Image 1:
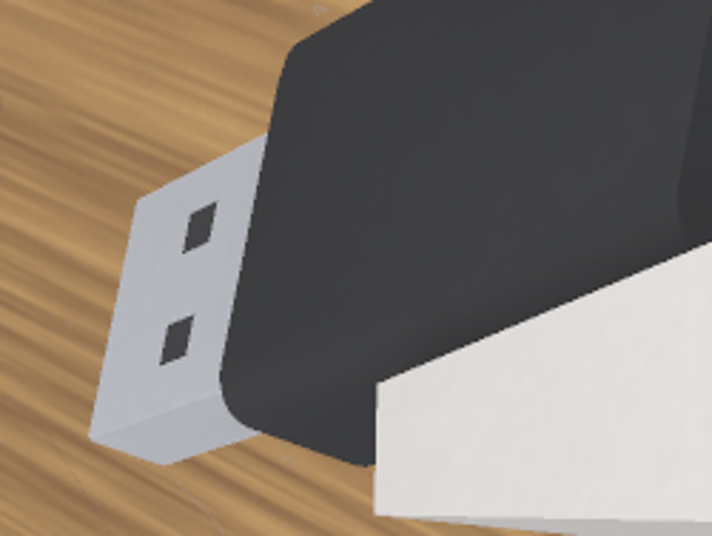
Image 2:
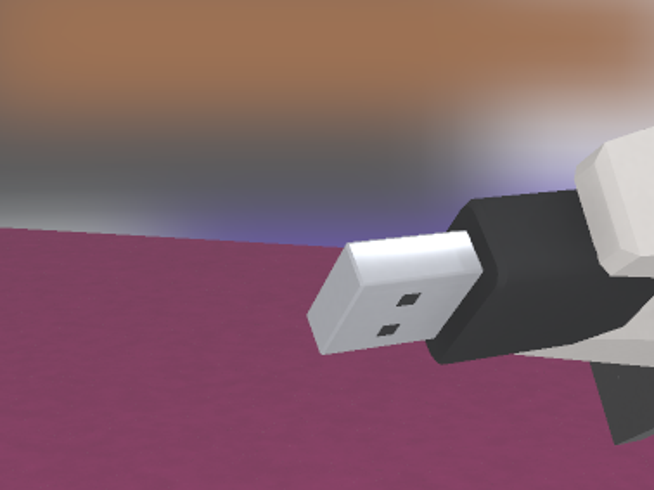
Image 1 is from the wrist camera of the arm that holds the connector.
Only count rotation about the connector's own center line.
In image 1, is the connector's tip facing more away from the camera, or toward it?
Away
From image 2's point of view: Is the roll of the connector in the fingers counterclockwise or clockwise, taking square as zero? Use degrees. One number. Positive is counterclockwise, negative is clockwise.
12
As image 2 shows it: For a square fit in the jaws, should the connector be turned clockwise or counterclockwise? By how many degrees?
Clockwise, 12 degrees
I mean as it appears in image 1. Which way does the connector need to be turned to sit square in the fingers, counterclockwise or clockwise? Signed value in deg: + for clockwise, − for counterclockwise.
-12
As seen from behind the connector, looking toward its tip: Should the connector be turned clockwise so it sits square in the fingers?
No
